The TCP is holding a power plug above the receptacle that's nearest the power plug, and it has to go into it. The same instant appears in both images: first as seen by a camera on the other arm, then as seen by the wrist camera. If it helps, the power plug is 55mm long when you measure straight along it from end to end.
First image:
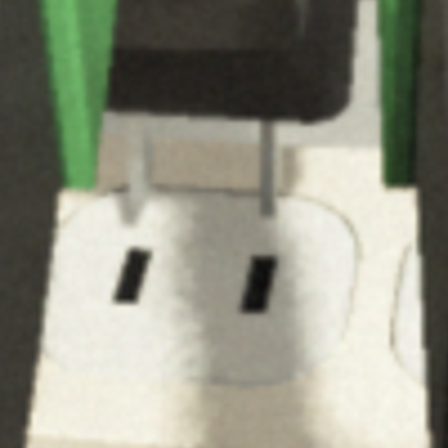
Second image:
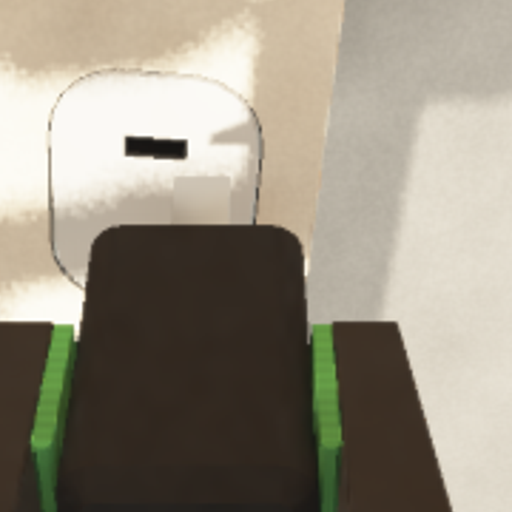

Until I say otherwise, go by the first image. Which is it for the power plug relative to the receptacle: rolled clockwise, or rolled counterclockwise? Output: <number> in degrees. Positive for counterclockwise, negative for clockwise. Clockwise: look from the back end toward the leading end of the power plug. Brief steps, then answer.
Across its leading end, its midline runs from (135, 189) to (277, 198)
Matched to the receptacle, that would run from (136, 185) to (277, 202)
So it's rolled about 5° counterclockwise
So: 5
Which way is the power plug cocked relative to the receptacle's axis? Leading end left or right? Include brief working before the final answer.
Leading end at (206, 193)
10 mm back along its center line: (204, 118)
If it were straight, that would be at (196, 118)
The difference has a component of 8.3 px right
At about 10.44 px/mm, that's 8.3 / 10.44 = 0.8 mm
Its back end leans asin(0.8 / 10) = 5° that way, so its leading end points left
So: left
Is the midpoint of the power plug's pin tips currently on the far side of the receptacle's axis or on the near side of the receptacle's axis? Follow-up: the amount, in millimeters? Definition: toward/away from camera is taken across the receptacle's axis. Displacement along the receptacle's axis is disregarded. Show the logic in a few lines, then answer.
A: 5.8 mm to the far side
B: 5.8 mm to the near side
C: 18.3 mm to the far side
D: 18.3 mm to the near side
The first image: leading end at (206, 193), receptacle at (195, 279)
The second image: leading end at (203, 226), receptacle at (153, 196)
Let g be the gap along the axis, d the offset away from the first image's camera, and s the offset to the right in the first image
s ≈ 2.2 mm
In the first image it looks 8.1 mm out along the axis: 0.69 g + 0.72 d - 0.01 s = 8.1
In the second image it looks 6.2 mm across the axis (right is positive): 0.94 d + 0.35 s = 6.2
Solving: g = 5.7 mm, d = 5.8 mm
So: A
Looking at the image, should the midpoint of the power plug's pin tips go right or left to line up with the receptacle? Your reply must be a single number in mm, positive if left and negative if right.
2.2
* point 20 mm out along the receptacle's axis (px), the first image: (174, 128)
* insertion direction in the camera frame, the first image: [0.06, 0.81, 0.58]
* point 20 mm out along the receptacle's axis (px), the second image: (143, 286)
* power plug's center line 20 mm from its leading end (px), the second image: (199, 335)
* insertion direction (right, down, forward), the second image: [0.00, -0.65, 0.76]
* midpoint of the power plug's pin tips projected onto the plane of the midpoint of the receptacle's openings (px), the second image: (204, 202)
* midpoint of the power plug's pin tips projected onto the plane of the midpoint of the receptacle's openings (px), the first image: (211, 233)
